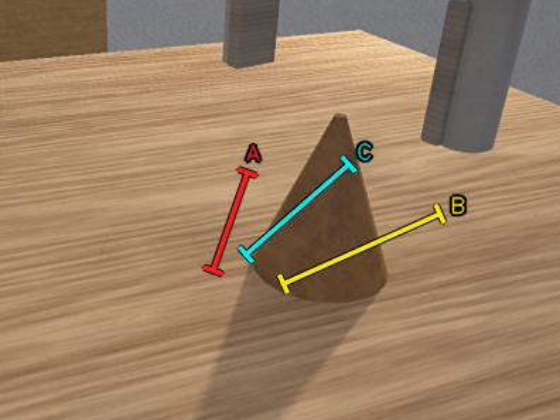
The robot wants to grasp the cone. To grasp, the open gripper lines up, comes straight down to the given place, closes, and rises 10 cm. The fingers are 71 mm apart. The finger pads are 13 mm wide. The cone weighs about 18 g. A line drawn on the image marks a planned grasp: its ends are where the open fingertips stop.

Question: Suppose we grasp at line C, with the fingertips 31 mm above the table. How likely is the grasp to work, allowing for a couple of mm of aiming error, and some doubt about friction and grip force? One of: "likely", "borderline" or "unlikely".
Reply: likely
